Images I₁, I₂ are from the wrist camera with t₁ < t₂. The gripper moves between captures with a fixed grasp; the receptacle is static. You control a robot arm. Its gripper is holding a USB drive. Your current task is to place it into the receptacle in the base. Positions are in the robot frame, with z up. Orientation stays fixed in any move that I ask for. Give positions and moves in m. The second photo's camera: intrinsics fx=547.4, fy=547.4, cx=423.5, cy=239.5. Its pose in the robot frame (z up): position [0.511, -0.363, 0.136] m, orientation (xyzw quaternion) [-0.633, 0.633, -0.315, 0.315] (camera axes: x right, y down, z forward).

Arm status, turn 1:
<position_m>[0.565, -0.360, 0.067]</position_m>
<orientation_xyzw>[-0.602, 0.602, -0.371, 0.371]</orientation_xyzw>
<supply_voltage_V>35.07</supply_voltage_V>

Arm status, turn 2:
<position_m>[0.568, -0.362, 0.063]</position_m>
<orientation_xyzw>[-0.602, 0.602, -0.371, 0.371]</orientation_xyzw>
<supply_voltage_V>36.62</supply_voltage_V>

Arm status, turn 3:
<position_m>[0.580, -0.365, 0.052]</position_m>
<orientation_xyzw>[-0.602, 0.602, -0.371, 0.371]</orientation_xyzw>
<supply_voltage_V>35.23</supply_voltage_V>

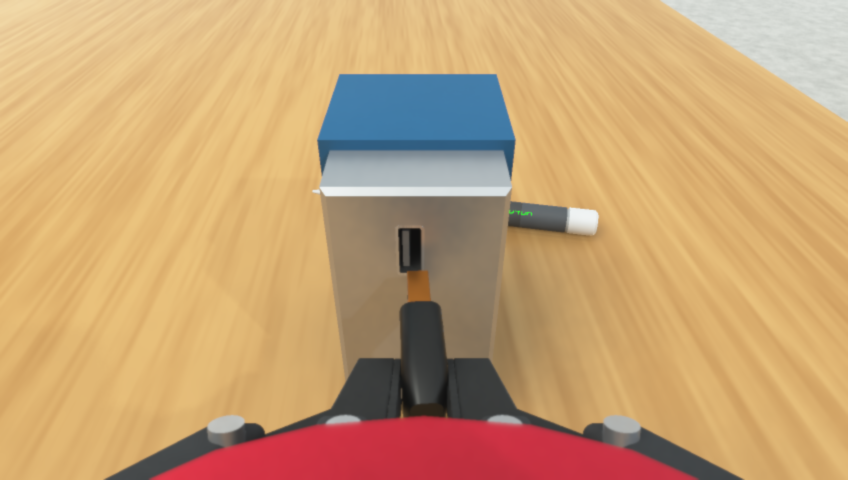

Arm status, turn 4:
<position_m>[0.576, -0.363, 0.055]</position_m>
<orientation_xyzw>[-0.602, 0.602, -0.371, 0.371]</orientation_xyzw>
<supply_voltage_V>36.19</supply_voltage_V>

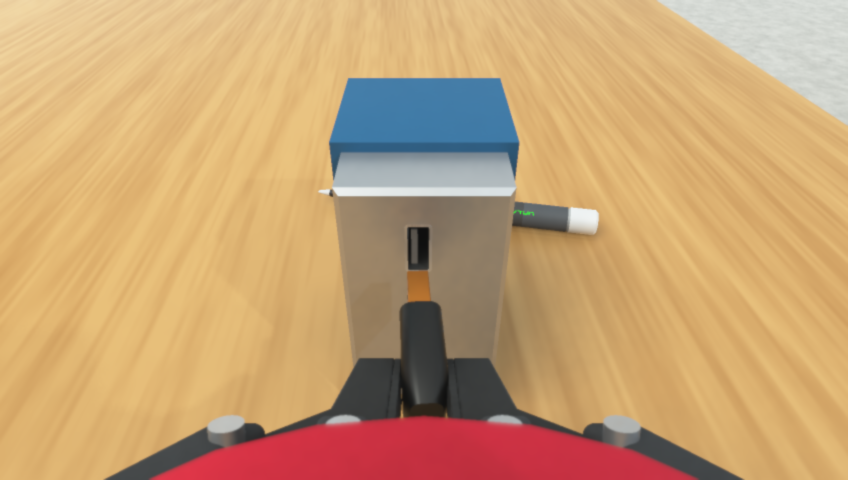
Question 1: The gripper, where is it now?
[0.576, -0.363, 0.055]
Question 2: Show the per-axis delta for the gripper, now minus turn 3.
[-0.004, 0.002, 0.003]
